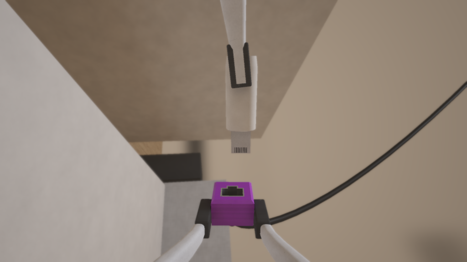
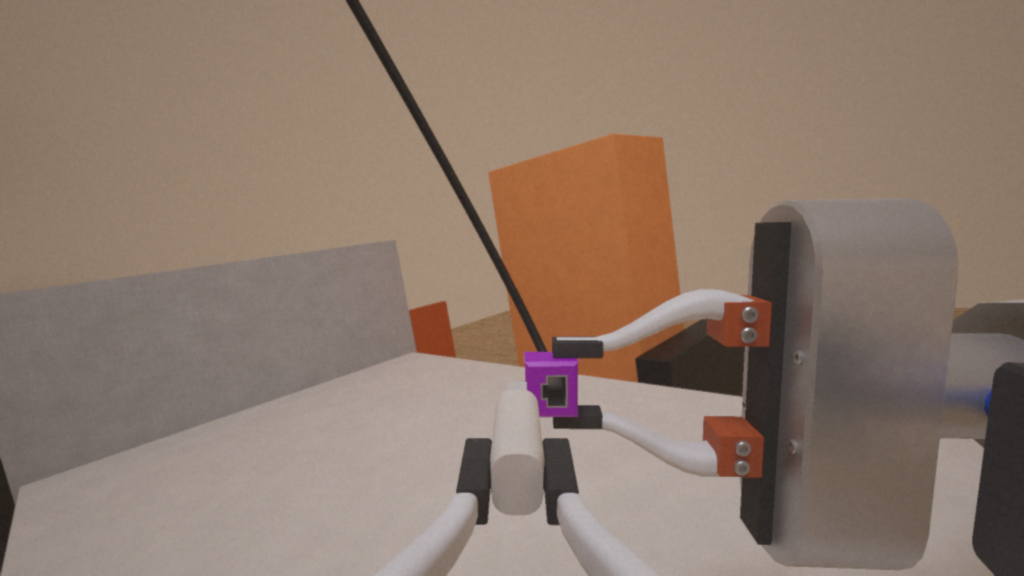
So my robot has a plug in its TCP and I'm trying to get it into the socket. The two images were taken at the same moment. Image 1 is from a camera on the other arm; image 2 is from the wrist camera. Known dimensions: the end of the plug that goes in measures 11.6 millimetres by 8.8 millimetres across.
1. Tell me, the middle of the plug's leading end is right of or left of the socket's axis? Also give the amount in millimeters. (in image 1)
5 mm right
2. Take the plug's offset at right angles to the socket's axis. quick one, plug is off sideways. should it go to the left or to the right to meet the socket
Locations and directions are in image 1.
to the left
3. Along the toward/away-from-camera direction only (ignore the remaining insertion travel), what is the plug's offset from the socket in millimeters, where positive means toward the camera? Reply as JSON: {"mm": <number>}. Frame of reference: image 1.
{"mm": -16}
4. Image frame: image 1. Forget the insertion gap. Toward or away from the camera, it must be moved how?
Toward the camera
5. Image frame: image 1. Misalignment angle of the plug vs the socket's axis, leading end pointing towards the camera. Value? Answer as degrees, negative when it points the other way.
0
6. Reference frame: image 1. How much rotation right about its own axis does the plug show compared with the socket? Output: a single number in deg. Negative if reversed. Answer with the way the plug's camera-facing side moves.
-1
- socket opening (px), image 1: (232, 192)
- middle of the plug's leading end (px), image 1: (240, 151)
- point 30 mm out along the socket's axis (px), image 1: (232, 143)
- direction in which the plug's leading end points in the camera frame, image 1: [0.00, 0.95, 0.31]
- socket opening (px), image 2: (556, 391)
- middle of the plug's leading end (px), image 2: (517, 397)
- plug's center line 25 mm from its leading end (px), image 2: (517, 428)
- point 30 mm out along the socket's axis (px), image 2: (564, 423)
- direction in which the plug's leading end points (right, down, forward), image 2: [0.01, -0.14, 0.99]
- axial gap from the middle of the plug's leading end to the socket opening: 19 mm
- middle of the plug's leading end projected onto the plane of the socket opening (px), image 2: (517, 380)
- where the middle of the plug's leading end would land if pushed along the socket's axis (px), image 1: (240, 177)
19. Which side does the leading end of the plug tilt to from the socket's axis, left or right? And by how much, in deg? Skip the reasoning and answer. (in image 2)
0 degrees
